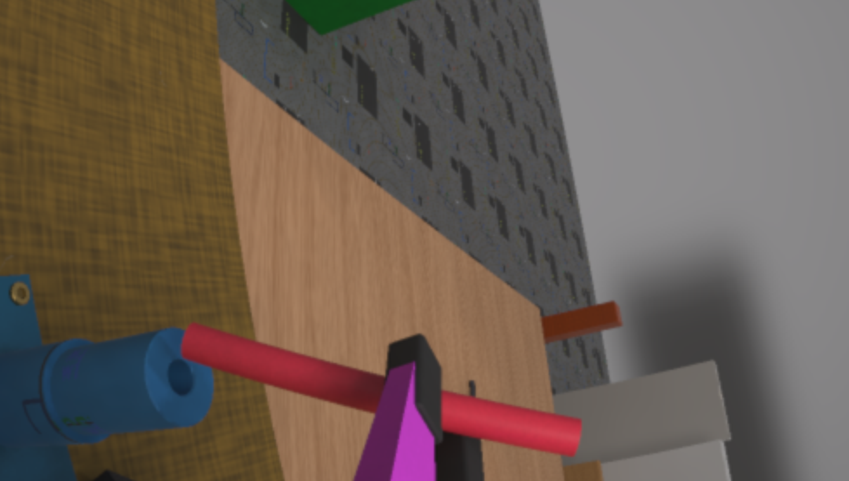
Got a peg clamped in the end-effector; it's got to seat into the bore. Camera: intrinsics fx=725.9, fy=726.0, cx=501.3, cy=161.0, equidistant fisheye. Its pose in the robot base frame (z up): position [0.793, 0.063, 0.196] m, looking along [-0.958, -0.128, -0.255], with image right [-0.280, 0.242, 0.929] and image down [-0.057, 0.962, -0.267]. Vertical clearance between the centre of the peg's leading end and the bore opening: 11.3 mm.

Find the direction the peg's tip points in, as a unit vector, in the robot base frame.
[0.28, -0.45, -0.85]

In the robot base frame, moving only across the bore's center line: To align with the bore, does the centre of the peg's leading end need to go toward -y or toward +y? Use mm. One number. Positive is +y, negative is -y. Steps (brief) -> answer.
Move toward the bottom of the picture ≈ 7.1 mm, along [0.05, 1.00, 0.00]
Move away from the viewer ≈ 7.6 mm, along [-1.00, 0.05, 0.00]
y: 7.1 × 1.0 + 7.6 × 0.05 = 7.5 mm
Answer: 7.5

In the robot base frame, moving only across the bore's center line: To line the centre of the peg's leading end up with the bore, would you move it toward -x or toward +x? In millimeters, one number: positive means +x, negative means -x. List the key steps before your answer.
Move toward the bottom of the picture ≈ 7.1 mm, along [0.05, 1.00, 0.00]
Move away from the viewer ≈ 7.6 mm, along [-1.00, 0.05, 0.00]
x: 7.1 × 0.05 + 7.6 × -1.0 = -7.2 mm
Answer: -7.2

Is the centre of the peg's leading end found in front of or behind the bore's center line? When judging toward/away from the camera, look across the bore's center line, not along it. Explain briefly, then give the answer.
Tip at (189, 340), bore at (181, 376)
Gap along the axis ≈ 11.3 mm
Pushed straight in, it lands at (151, 348)
Its miss has a component of 24.2 px toward the viewer
Scale that way ≈ 3.21 px/mm
Offset = 24.2 / 3.21 = 7.5 mm
Answer: In front

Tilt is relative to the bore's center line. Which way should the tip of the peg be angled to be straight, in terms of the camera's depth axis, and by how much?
Away from the camera, 20°

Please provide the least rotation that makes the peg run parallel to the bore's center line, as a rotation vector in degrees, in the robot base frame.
[27, 17, 0]

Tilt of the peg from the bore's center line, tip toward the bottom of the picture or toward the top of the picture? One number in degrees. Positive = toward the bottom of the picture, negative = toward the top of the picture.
-26

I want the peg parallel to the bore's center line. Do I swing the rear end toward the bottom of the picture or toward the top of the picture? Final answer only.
Up

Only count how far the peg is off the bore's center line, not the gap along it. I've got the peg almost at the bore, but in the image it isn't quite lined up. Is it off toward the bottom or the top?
top
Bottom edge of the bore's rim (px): (185, 395)
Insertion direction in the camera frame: [-0.93, 0.27, 0.26]
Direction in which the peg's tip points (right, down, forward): [-0.97, -0.22, 0.00]
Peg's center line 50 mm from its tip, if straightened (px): (411, 293)
